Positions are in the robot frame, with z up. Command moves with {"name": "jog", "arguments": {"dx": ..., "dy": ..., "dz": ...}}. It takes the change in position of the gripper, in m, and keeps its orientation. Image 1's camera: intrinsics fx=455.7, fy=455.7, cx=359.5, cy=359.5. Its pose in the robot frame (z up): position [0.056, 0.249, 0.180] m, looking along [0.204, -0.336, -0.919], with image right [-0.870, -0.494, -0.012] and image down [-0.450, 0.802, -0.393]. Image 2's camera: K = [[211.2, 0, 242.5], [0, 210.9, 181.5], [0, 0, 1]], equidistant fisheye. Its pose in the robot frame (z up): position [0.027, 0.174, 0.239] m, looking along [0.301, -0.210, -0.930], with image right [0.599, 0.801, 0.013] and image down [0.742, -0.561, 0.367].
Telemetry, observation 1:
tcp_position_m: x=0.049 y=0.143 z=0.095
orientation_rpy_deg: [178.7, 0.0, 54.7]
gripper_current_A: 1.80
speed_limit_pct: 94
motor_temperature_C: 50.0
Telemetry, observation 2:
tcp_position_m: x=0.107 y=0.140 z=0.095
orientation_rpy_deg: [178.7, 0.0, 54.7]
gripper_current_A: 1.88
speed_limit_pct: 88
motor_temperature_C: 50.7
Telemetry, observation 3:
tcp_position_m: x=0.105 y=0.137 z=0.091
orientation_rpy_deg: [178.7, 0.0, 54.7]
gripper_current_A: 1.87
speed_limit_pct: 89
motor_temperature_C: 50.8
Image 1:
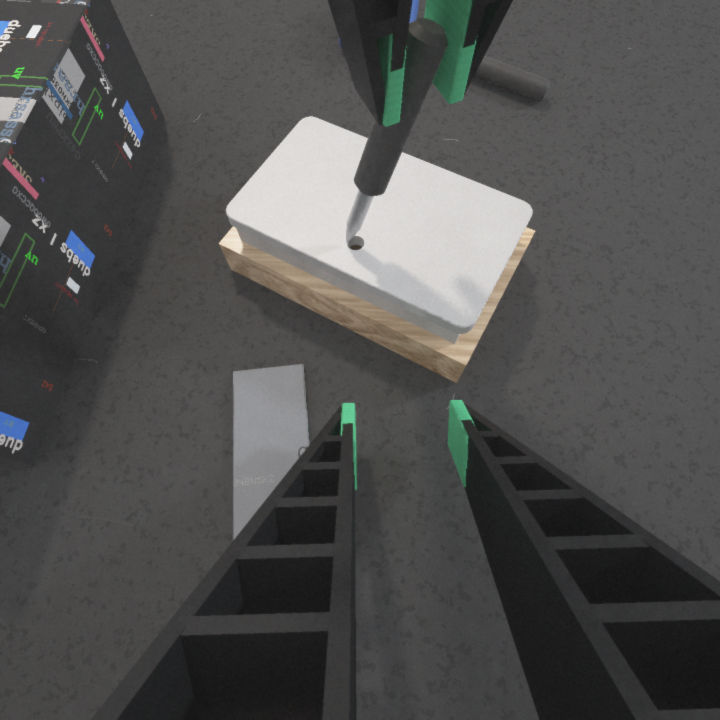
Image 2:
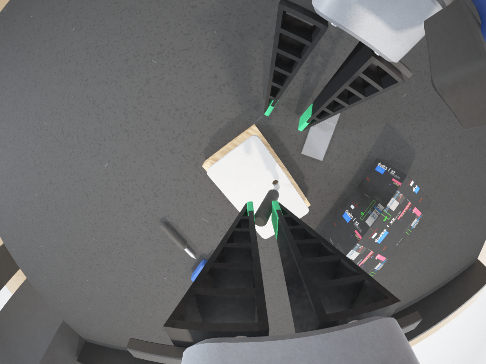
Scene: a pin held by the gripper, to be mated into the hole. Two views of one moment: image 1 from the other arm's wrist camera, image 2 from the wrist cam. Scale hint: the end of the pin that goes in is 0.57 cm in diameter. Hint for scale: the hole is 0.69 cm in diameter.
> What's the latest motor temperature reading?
50.8 C
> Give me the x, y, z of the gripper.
x=0.105 y=0.137 z=0.091
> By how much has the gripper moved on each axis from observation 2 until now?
x=-0.002 y=-0.003 z=-0.004
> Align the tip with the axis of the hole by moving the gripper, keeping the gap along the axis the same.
{"name": "jog", "arguments": {"dx": -0.002, "dy": -0.002, "dz": 0.000}}
